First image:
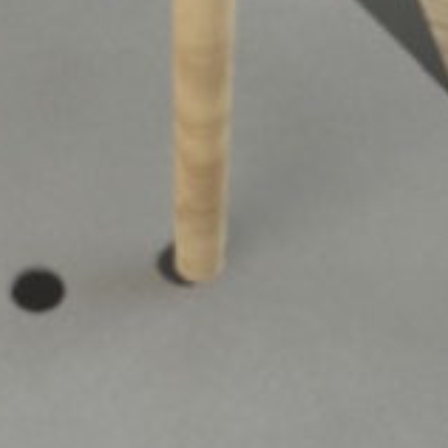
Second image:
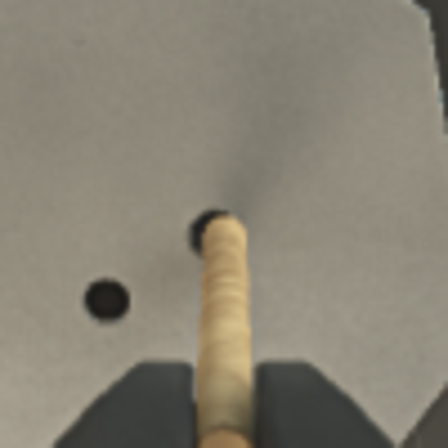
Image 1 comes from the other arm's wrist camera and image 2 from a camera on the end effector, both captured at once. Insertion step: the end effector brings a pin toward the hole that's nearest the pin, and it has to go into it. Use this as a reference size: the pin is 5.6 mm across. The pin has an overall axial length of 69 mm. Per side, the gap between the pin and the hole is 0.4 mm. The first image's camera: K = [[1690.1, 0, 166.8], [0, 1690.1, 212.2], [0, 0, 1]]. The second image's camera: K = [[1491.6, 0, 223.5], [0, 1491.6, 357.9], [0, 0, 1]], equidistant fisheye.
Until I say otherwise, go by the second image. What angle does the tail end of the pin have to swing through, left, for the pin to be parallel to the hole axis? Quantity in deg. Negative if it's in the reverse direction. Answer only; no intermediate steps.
0

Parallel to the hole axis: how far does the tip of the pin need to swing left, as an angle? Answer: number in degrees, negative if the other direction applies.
0

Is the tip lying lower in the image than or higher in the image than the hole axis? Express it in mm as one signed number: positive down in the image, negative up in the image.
0.0

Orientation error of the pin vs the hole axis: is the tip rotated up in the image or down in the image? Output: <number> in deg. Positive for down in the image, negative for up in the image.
-3
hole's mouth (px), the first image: [185, 259]
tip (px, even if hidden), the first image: [199, 262]
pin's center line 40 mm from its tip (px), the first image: [202, 61]
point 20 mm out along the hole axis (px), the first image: [190, 160]
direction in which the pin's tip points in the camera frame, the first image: [0.01, 0.50, 0.87]
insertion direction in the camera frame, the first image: [-0.01, 0.54, 0.84]
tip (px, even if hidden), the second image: [225, 235]
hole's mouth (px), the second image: [212, 235]
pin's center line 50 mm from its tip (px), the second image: [224, 376]
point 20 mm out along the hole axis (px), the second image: [211, 273]
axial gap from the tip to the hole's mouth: 0.3 mm
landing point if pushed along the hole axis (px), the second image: [225, 234]
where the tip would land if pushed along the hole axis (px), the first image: [199, 263]

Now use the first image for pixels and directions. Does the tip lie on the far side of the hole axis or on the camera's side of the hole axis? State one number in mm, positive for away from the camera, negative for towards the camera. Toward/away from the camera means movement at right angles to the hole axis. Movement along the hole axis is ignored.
-0.5

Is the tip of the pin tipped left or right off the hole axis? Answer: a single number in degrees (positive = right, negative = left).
1
